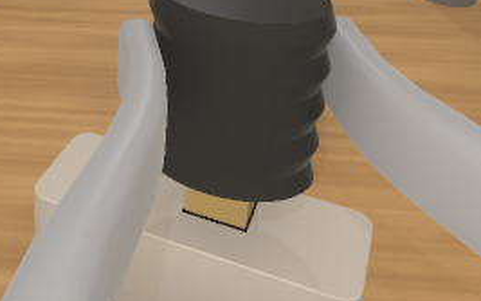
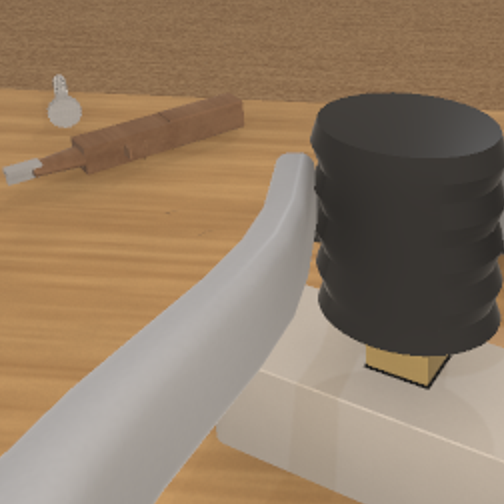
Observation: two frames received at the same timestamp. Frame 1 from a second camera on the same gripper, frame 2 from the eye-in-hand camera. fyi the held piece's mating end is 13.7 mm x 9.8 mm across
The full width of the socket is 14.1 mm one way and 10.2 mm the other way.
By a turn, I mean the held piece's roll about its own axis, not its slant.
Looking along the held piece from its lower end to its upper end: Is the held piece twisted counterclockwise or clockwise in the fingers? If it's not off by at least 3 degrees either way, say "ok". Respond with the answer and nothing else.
counterclockwise
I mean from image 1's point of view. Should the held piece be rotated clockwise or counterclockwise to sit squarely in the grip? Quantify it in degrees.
28 degrees counterclockwise
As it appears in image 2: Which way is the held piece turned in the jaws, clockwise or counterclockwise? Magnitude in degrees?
28 degrees clockwise
